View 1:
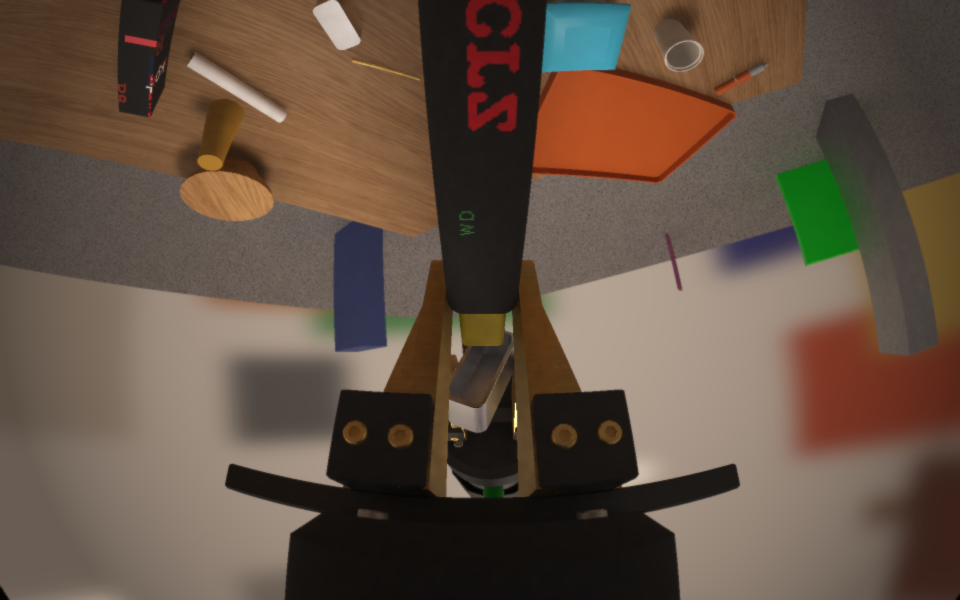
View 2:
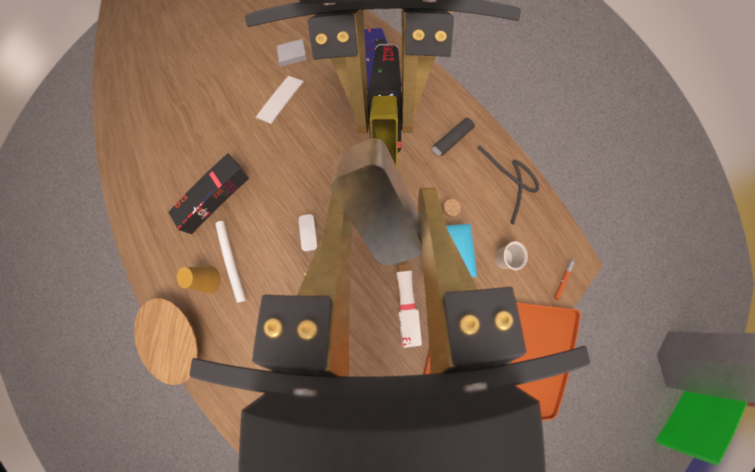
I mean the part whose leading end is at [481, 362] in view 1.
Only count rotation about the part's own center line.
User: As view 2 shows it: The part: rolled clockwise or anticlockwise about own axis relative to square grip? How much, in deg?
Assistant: 22 degrees anticlockwise
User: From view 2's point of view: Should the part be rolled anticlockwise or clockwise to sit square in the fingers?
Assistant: clockwise
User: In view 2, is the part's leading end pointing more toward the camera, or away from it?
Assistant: away
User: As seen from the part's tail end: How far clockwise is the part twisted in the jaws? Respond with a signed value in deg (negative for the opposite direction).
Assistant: -22
